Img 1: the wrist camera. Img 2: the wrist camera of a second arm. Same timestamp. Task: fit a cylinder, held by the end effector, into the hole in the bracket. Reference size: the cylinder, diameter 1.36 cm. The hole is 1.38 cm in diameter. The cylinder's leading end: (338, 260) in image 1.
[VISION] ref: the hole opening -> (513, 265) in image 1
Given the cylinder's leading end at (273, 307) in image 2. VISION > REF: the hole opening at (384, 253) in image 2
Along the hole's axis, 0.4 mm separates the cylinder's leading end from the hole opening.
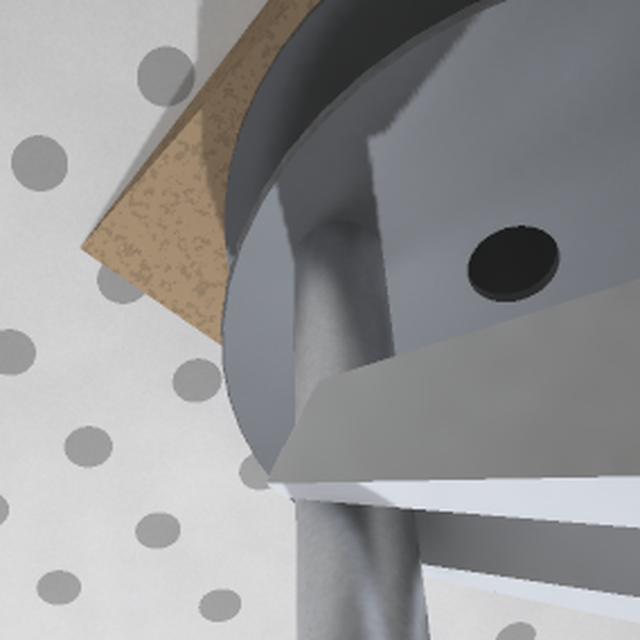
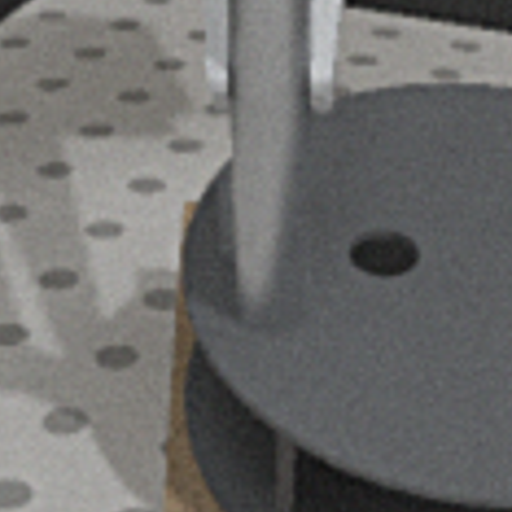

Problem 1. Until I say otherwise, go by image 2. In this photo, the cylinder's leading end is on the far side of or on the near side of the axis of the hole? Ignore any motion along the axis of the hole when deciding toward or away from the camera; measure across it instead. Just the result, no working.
near side
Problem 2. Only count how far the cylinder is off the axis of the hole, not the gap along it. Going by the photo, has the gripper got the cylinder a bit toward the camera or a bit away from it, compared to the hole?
A bit toward the camera, 17.8 mm.
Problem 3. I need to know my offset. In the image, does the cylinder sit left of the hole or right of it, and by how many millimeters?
Left of it, 20.1 mm
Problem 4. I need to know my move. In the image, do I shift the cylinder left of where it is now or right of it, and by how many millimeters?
Right of it, 20.1 mm
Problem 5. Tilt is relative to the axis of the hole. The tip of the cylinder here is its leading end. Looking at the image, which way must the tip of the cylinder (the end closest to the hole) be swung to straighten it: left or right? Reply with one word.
left
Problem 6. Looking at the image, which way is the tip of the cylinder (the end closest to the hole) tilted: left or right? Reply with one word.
right
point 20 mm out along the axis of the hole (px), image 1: (538, 343)
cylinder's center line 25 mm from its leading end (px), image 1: (344, 355)
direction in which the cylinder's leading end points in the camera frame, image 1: [0.08, -0.67, 0.74]
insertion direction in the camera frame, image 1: [0.05, -0.69, 0.72]
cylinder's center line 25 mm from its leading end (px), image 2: (272, 205)
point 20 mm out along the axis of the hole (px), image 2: (392, 173)
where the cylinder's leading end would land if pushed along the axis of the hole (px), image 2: (273, 309)
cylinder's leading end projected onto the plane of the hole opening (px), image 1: (338, 258)
